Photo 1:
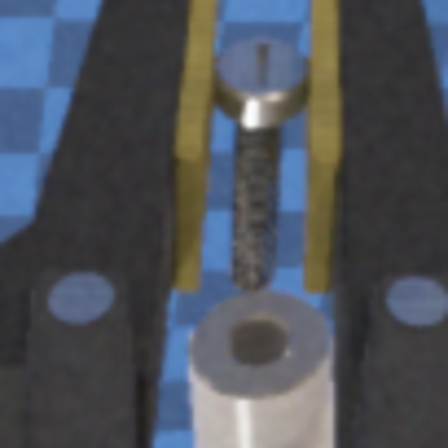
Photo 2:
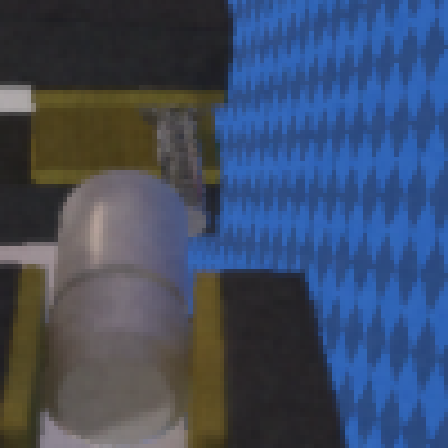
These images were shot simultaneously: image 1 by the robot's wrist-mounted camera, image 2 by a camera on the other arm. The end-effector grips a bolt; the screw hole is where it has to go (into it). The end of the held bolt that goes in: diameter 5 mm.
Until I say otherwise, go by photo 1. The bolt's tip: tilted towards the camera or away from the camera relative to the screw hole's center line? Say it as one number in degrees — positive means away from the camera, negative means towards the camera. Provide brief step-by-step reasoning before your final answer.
If it were straight, the bolt would be seen about 48° from end-on
It's seen about 44° from end-on
Its rear end leans 48 - 44 = 4° towards the camera, so its tip points away from the camera
Answer: 4
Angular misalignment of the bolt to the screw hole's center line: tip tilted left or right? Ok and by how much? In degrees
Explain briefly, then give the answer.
Tip at [252, 275]
20 mm back along its center line: [259, 126]
If it were straight, that would be at [241, 117]
The difference has a component of 16.6 px right
At about 10.13 px/mm, that's 16.6 / 10.13 = 1.6 mm
Its rear end leans asin(1.6 / 20) = 5° that way, so its tip points left
Answer: 5° left
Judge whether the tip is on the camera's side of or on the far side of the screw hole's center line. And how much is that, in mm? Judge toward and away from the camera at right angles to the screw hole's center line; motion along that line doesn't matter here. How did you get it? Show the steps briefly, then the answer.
Photo 1: tip at [252, 275], screw hole at [259, 339]
Photo 2: tip at [187, 222], screw hole at [124, 222]
Let g be the gap along the axis, d the offset away from photo 1's camera, and s the offset to the right in photo 1
s ≈ -0.3 mm
In photo 1 it looks 6.2 mm out along the axis: 0.72 g + 0.7 d = 6.2
In photo 2 it looks 7.1 mm across the axis (right is positive): 1.0 d + 0.07 s = 7.1
Solving: g = 1.7 mm, d = 7.1 mm
Answer: 7.1 mm to the far side
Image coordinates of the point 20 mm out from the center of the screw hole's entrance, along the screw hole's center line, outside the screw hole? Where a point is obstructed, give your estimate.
[248, 178]
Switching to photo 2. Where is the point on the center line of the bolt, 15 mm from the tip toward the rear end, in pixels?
[178, 144]
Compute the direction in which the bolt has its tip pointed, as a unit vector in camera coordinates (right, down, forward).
[0.09, 0.51, -0.85]
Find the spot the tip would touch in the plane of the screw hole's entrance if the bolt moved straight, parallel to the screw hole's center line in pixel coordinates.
[187, 231]
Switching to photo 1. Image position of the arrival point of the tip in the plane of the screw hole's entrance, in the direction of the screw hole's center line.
[253, 288]
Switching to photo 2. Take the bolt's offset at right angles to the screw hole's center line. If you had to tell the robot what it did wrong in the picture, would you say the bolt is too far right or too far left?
I'd say it's too far right.
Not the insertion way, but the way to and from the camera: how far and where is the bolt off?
1.0 mm too far from the camera
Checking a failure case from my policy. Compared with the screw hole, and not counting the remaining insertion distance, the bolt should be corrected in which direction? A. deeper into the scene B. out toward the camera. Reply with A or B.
B
